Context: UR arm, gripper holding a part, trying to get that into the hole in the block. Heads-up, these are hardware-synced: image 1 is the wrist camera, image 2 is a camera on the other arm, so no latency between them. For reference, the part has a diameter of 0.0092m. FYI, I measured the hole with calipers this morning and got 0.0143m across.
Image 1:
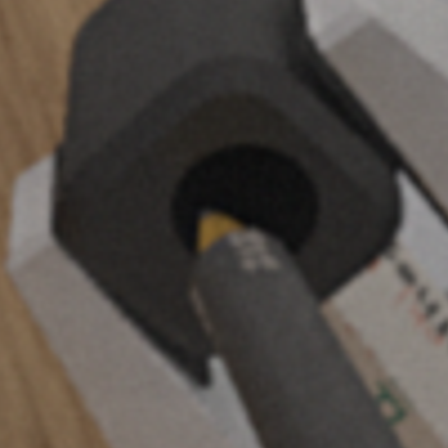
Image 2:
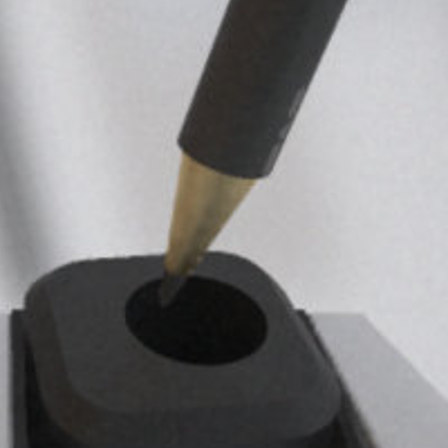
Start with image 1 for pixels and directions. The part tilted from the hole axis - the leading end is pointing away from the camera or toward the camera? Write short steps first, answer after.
Leading end at (207, 213)
30 mm back along its center line: (271, 336)
If it were straight, that would be at (215, 398)
The difference has a component of 52.6 px toward the camera
At about 9.99 px/mm, that's 52.6 / 9.99 = 5.3 mm
Its rear end leans asin(5.3 / 30) = 10° that way, so its leading end points away from the camera
Answer: Away

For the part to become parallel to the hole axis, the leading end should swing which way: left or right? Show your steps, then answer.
Leading end at (207, 213)
30 mm back along its center line: (271, 336)
If it were straight, that would be at (215, 398)
The difference has a component of 59.8 px right
At about 12.23 px/mm, that's 59.8 / 12.23 = 4.9 mm
Its rear end leans asin(4.9 / 30) = 9° that way, so its leading end points left
Answer: Right
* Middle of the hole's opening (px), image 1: (244, 210)
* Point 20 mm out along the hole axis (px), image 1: (253, 326)
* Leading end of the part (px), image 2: (163, 302)
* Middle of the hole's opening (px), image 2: (195, 317)
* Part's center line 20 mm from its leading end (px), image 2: (234, 129)
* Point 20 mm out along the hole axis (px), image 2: (222, 143)
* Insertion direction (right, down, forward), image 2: [0.00, 0.82, 0.58]
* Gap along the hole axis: 0.3 mm
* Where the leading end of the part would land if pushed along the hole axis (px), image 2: (163, 304)
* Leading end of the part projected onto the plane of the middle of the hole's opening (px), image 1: (207, 212)

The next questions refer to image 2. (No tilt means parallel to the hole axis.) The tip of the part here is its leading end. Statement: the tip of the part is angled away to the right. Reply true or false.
false
